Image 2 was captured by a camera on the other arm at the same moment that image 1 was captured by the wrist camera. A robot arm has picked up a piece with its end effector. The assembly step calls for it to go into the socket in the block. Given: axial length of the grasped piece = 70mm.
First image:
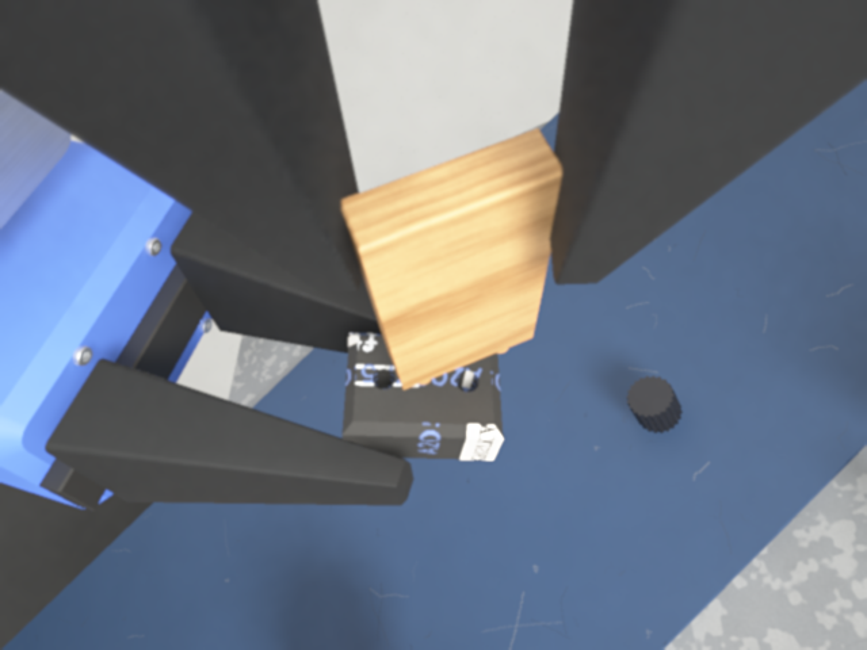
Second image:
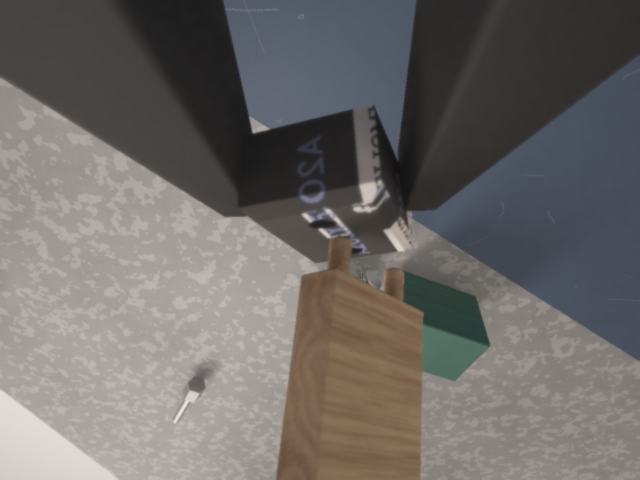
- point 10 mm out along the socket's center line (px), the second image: [341, 285]
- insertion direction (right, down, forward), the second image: [-0.05, -0.95, 0.31]
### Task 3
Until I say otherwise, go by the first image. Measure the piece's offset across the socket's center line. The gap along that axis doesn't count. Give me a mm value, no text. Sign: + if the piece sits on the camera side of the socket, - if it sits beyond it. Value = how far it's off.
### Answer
-6.0
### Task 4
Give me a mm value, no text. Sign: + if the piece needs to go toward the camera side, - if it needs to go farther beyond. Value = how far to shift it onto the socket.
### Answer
6.0
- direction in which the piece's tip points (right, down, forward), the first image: [0.06, 0.41, 0.91]
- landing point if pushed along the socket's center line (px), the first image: [460, 364]
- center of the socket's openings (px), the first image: [425, 380]
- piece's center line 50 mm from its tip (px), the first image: [455, 255]
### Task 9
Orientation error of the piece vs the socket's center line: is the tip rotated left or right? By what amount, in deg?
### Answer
right, 7°
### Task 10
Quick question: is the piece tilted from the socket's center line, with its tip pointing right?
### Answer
yes
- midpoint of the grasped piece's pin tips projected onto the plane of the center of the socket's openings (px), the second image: [368, 246]
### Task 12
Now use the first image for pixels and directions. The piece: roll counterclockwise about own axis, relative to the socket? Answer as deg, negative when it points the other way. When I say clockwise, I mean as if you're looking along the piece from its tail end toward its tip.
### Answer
22
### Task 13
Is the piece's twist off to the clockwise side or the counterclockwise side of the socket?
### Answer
counterclockwise
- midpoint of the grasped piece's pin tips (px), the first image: [461, 360]
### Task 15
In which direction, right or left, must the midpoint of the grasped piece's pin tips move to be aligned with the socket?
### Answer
left
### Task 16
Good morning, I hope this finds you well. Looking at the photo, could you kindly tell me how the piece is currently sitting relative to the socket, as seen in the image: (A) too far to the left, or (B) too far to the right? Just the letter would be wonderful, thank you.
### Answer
B
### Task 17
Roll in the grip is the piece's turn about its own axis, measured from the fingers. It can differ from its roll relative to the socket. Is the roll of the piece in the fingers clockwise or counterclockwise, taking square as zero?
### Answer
counterclockwise
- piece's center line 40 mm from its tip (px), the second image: [356, 450]
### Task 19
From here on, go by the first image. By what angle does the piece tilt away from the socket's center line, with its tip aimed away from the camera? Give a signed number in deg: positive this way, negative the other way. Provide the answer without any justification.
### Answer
8
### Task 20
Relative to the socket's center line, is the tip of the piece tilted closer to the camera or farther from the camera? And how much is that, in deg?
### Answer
farther, 8°
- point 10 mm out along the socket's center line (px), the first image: [428, 360]
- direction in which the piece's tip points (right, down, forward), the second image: [0.10, -0.91, 0.40]
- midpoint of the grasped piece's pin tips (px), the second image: [369, 255]
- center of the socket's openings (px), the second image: [338, 238]
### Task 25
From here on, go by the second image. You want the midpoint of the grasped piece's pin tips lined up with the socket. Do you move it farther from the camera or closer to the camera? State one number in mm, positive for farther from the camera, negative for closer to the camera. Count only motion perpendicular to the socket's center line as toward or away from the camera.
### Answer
-7.2
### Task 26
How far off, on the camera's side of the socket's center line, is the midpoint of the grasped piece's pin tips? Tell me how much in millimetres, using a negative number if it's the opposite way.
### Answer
-7.2
